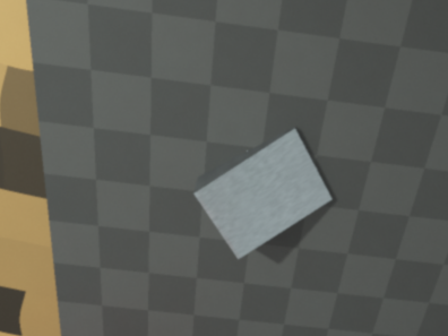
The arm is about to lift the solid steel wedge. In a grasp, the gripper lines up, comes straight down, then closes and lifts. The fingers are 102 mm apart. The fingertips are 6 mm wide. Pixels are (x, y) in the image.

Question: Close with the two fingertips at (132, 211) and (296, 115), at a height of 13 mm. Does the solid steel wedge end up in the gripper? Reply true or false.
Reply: false
